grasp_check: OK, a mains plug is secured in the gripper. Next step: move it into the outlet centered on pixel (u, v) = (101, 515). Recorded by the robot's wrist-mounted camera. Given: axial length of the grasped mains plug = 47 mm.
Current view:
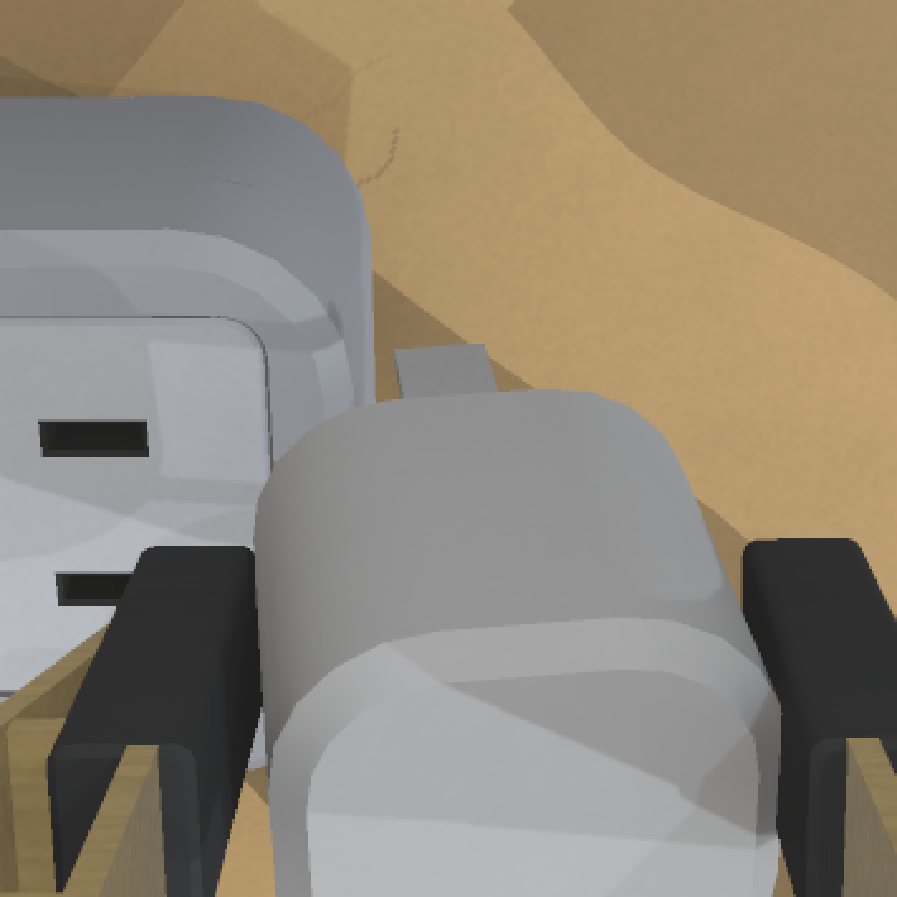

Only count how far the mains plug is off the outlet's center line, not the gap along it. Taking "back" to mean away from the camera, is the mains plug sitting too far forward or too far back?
too far forward
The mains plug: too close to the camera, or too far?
Too close
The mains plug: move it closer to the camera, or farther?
Farther
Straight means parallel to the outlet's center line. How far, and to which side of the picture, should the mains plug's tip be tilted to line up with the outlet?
7.1° to the right
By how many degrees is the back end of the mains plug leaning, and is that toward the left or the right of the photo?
7.1°, toward the right.
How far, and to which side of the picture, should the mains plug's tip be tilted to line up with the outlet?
7.1° to the right
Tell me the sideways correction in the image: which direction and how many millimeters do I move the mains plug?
Left, 23 mm
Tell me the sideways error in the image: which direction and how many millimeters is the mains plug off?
Right, 23 mm
